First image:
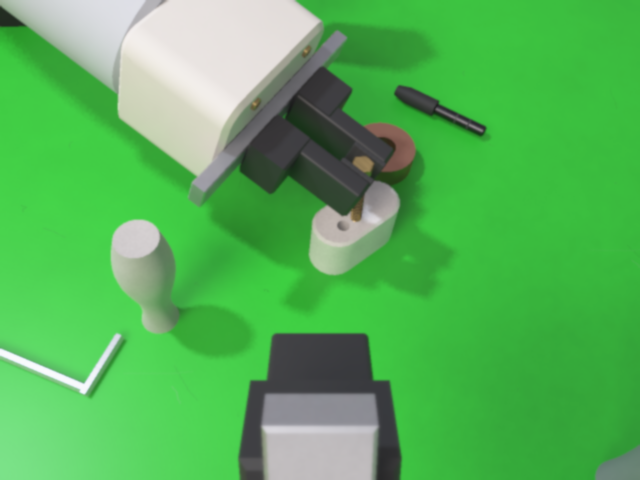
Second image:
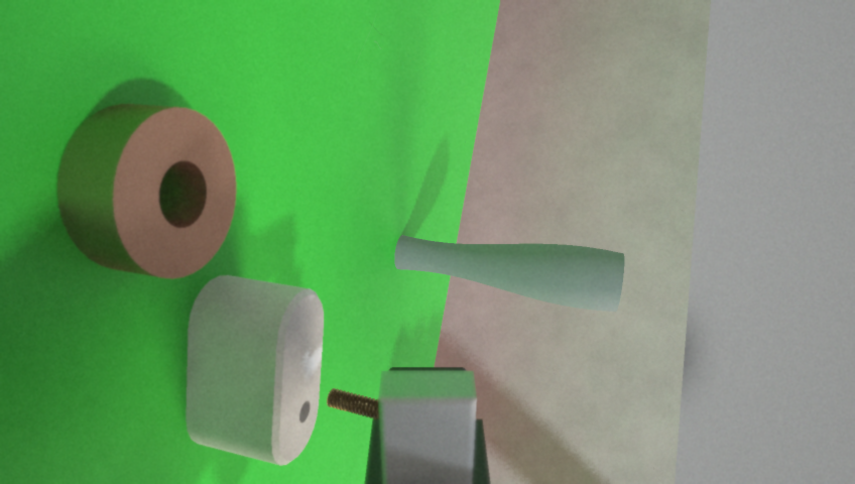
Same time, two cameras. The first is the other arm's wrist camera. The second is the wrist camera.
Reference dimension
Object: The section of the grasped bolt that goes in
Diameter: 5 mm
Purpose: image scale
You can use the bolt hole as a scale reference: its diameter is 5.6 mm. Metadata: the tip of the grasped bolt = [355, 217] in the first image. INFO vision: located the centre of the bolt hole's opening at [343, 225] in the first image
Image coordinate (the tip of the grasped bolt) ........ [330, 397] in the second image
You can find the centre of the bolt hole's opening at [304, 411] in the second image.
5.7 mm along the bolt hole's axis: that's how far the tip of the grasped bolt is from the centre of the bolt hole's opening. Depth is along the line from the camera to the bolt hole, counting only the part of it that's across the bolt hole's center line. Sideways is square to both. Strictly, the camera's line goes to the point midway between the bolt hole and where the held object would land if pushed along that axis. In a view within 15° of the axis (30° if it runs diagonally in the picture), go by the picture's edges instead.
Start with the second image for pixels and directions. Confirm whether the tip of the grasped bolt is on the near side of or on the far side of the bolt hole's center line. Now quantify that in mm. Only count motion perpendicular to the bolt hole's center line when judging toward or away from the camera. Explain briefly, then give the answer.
The second image: tip at [330, 397], bolt hole at [304, 411]
The first image: tip at [355, 217], bolt hole at [343, 225]
Let g be the gap along the axis, d the offset away from the second image's camera, and s the offset downward in the second image
s ≈ -4.8 mm
In the second image it looks 5.4 mm out along the axis: 0.91 g + 0.41 d + 0.01 s = 5.4
In the first image it looks 4.2 mm out along the axis: 0.57 g - 0.76 d - 0.3 s = 4.2
Solving: g = 5.7 mm, d = 0.6 mm
Answer: 0.6 mm to the far side
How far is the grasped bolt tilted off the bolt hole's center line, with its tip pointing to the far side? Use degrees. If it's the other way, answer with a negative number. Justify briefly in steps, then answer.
Tip at [330, 397]
10 mm back along its center line: [366, 406]
If it were straight, that would be at [366, 405]
The difference has a component of 0.4 px to the near side
At about 1.23 px/mm, that's 0.4 / 1.23 = 0.3 mm
Its back end leans asin(0.3 / 10) = 2° that way, so its tip points to the far side
Answer: 2
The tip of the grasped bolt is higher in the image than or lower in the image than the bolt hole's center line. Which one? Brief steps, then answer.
Tip at [330, 397], bolt hole at [304, 411]
Gap along the axis ≈ 5.7 mm
Pushed straight in, it lands at [311, 392]
Its miss has a component of 19.8 px toward the top of the picture
Scale that way ≈ 4.09 px/mm
Offset = 19.8 / 4.09 = 4.8 mm
Answer: higher
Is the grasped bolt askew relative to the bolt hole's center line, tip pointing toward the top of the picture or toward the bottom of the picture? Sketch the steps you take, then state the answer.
Tip at [330, 397]
10 mm back along its center line: [366, 406]
If it were straight, that would be at [366, 405]
The difference has a component of 1.5 px toward the bottom of the picture
At about 4.16 px/mm, that's 1.5 / 4.16 = 0.4 mm
Its back end leans asin(0.4 / 10) = 2° that way, so its tip points toward the top of the picture
Answer: up
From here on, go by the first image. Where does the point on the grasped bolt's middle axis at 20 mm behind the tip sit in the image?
[359, 188]
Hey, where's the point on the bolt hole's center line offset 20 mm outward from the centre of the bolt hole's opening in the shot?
[348, 198]
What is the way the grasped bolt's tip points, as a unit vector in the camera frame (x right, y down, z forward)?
[-0.03, 0.57, 0.82]
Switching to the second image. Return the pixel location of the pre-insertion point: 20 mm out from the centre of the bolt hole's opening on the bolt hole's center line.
[377, 428]
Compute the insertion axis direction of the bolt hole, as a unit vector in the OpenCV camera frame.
[-0.96, -0.13, 0.25]
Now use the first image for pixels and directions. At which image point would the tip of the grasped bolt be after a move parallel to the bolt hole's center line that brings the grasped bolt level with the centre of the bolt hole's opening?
[354, 225]
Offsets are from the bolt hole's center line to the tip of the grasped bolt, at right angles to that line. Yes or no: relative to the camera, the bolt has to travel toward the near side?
Yes
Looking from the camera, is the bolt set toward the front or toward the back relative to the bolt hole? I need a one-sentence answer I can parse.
It is set toward the back.
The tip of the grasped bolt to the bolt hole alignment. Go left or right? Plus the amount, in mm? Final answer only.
4.7 mm left
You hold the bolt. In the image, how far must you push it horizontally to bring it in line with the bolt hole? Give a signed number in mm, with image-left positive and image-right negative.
+4.7 mm
